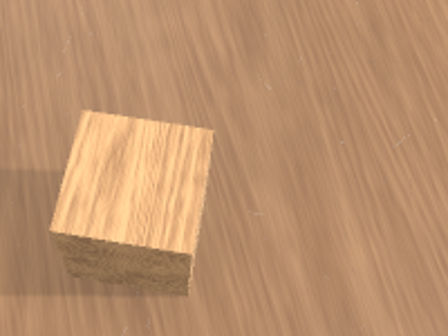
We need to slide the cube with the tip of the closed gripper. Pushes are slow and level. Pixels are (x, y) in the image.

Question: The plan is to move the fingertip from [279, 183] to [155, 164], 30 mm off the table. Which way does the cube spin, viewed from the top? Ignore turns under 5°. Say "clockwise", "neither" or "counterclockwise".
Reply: counterclockwise

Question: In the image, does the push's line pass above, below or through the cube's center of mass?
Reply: Above it

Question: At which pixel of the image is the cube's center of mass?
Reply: [137, 207]

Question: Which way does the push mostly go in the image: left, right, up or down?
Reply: left
